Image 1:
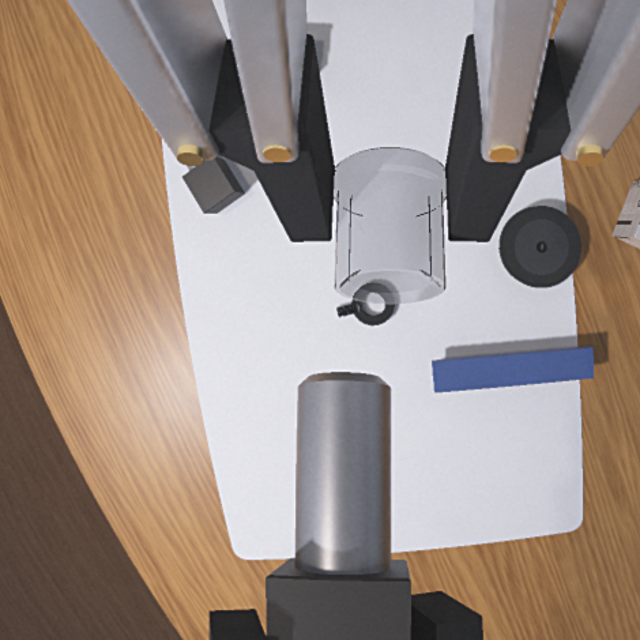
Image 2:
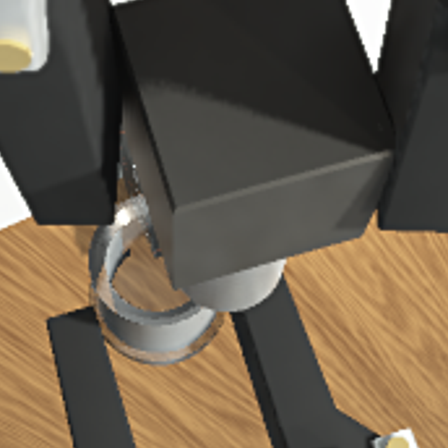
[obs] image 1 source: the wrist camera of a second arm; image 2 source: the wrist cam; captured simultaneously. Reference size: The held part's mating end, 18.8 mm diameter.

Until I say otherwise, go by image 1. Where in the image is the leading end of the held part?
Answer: (344, 378)
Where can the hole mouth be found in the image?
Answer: (390, 288)
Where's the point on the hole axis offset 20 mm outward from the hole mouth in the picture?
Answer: (390, 375)
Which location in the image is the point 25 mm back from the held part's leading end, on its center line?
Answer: (343, 503)
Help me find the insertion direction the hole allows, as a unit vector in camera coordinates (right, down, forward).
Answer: [0.00, -0.97, 0.26]
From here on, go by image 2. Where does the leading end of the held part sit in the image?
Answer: (226, 258)
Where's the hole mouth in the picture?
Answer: (156, 258)
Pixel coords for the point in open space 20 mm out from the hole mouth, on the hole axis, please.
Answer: (155, 223)
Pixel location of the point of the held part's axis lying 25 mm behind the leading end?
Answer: (233, 207)
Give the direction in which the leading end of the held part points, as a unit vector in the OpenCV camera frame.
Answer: [-0.07, 0.18, 0.98]
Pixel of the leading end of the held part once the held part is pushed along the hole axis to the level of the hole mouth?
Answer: (220, 294)
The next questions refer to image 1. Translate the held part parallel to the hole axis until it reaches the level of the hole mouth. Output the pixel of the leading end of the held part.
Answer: (346, 273)
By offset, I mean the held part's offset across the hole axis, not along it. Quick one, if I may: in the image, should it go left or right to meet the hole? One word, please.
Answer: right
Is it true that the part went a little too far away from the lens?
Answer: No
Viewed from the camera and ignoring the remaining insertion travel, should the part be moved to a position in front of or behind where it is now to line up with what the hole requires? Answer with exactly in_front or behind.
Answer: behind
